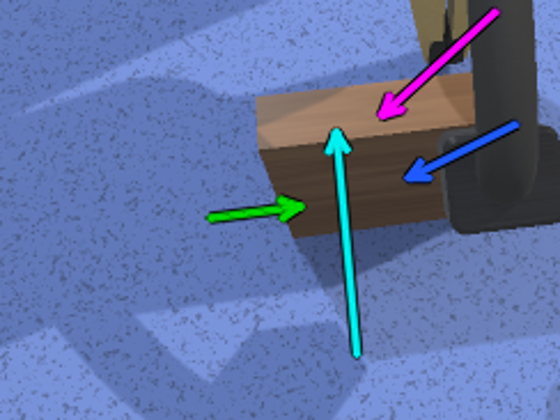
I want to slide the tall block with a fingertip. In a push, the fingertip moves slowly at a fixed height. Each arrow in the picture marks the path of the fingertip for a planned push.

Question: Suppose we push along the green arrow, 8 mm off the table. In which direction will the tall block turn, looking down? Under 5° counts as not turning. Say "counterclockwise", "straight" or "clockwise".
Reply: straight
